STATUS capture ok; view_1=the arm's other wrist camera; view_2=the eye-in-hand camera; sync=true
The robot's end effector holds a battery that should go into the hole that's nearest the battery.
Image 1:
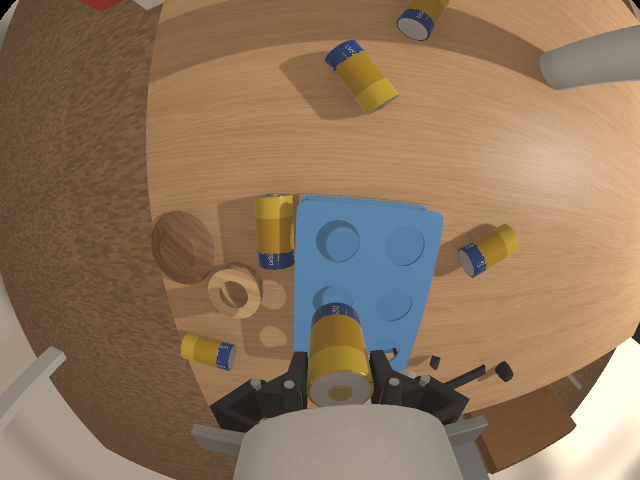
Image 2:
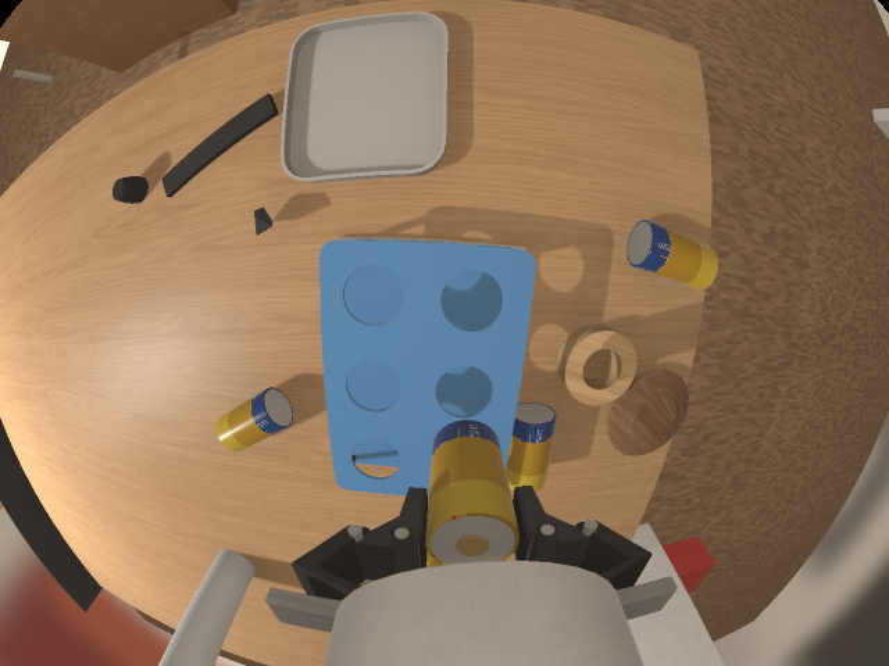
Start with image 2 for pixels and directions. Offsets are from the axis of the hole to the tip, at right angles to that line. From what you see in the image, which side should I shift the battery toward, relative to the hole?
The right
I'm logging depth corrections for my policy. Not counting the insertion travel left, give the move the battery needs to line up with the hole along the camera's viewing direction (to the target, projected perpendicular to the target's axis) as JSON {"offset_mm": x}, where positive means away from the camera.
{"offset_mm": -9.6}
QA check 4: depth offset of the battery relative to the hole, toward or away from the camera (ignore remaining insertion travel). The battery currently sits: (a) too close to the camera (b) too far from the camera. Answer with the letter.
b
